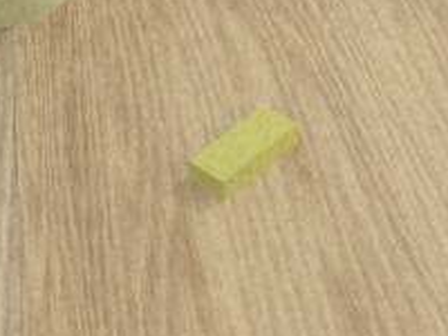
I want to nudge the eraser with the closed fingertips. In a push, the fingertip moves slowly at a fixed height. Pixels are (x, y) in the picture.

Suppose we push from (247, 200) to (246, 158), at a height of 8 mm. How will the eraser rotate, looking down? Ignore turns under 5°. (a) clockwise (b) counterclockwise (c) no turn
a
